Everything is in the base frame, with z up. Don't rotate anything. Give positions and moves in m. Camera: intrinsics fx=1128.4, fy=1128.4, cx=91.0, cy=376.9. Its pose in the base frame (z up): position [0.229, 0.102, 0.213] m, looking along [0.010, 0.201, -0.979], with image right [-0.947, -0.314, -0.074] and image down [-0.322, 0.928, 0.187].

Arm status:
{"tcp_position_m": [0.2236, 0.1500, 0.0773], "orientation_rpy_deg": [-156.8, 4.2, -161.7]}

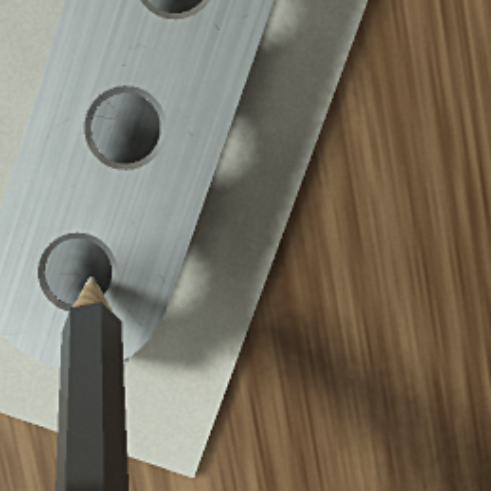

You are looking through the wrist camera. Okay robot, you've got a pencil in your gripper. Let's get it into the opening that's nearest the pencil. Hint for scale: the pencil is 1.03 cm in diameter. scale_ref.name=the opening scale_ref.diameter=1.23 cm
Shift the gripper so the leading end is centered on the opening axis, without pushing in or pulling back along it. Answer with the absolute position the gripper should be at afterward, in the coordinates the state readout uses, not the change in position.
[0.2264, 0.1500, 0.0773]

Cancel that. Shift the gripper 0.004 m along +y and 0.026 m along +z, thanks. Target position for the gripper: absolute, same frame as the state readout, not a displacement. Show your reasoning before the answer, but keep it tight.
Now at [0.2236, 0.1500, 0.0773]
Move by [0.0000, 0.0040, 0.0260]
x: 0.2236 + 0.0000 = 0.2236
y: 0.1500 + 0.0040 = 0.1540
z: 0.0773 + 0.0260 = 0.1033
Final answer: [0.2236, 0.1540, 0.1033]

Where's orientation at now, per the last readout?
[-156.8, 4.2, -161.7]
